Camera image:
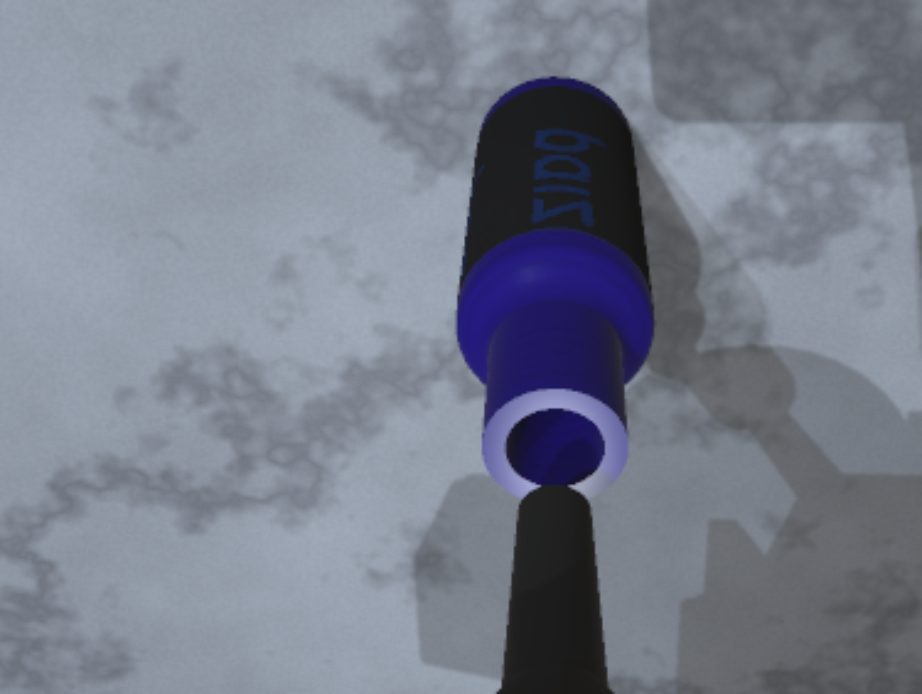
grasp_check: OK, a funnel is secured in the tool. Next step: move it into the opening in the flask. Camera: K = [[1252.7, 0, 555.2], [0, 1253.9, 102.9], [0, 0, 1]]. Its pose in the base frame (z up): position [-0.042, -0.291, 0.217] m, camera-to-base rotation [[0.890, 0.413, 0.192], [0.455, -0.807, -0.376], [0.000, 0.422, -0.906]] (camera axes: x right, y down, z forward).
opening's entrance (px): (555,448)
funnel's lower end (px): (554,513)
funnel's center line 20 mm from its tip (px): (554,667)
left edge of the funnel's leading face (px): (517,513)
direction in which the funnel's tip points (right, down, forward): [0.00, -0.42, 0.91]
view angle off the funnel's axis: 43.1°
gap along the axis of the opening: 0.0096 m
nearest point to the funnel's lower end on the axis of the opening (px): (555,508)
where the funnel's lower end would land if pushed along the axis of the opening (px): (554,453)
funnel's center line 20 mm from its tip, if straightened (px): (554,667)
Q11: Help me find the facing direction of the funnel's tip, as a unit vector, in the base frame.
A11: [0.00, 0.00, -1.00]
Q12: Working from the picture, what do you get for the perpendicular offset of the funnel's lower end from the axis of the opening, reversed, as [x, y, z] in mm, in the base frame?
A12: [-0.3, 0.6, 0.0]
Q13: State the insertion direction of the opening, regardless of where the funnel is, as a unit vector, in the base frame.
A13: [0.00, 0.00, -1.00]
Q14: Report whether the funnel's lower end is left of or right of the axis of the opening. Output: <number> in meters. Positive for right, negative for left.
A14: 0.0000
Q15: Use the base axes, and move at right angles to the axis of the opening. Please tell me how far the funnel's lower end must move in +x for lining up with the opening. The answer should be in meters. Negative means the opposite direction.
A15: -0.0003
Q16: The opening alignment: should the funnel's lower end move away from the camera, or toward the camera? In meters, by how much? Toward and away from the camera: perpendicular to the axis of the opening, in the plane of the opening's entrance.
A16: toward, 0.0007 m
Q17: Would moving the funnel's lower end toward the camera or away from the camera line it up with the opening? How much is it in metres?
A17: toward, 0.0007 m
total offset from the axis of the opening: 0.0007 m
